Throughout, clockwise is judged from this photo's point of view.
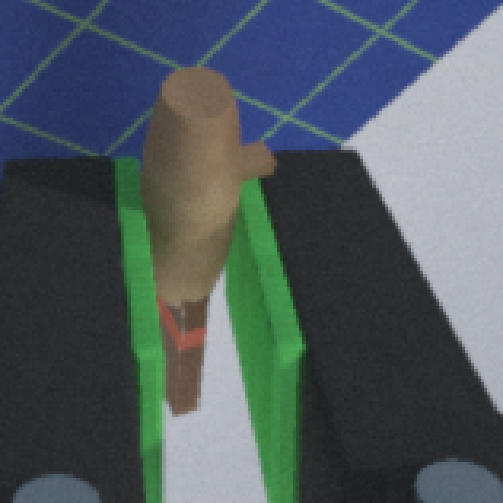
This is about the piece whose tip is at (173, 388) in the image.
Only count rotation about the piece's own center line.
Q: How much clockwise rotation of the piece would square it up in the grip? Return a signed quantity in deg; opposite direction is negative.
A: 19
